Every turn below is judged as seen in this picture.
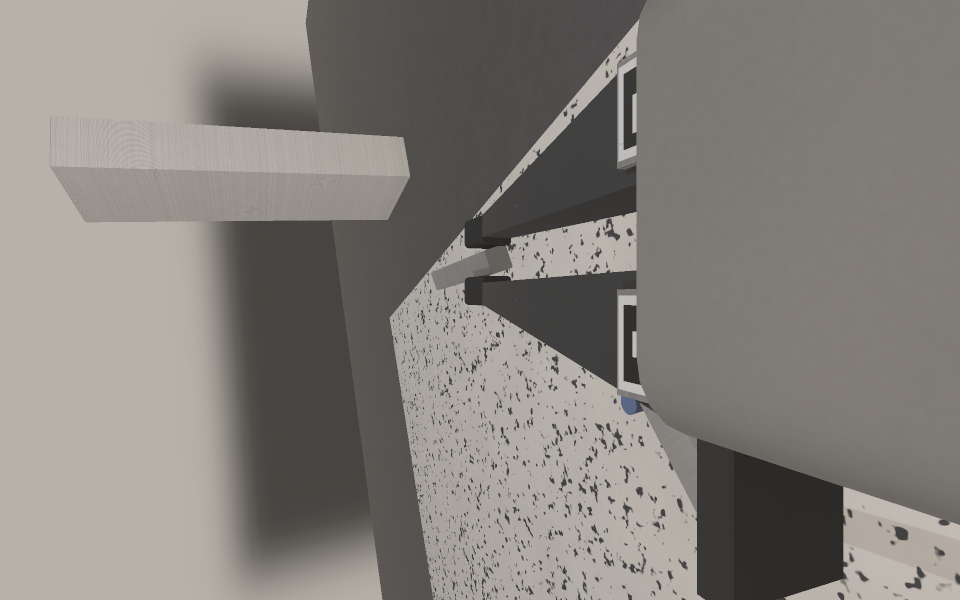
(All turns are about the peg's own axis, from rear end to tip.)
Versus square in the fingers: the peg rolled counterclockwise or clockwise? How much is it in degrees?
18.1° counterclockwise
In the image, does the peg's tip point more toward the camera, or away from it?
away
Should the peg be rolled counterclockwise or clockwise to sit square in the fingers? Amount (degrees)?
18.1° clockwise
